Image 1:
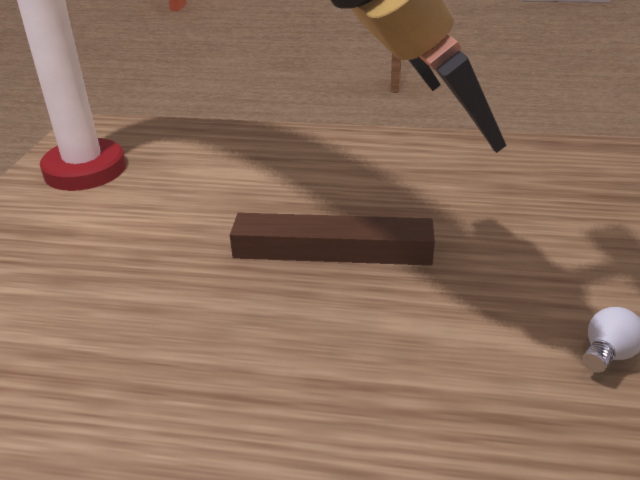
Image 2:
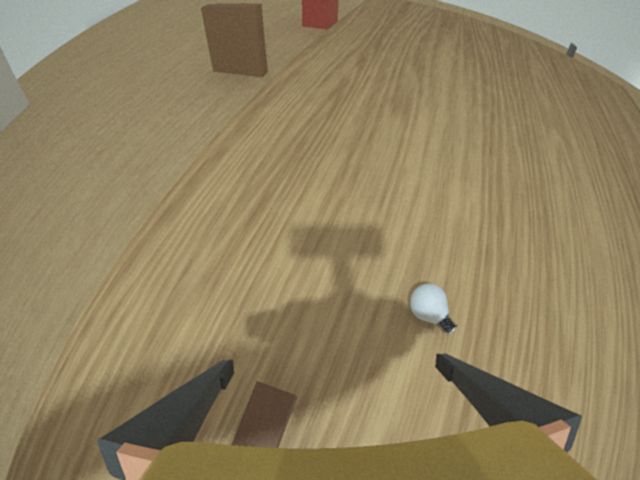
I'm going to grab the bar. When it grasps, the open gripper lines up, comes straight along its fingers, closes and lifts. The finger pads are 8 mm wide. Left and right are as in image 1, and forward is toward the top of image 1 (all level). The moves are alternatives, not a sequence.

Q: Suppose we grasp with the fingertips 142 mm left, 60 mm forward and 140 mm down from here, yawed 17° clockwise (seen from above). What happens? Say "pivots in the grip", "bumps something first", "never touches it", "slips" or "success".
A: success

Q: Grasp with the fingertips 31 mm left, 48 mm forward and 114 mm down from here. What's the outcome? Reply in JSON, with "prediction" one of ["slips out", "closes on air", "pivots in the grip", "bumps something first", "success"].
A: {"prediction": "closes on air"}

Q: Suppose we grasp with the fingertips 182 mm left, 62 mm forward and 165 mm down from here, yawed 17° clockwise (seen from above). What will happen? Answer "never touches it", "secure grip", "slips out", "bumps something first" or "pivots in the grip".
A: bumps something first
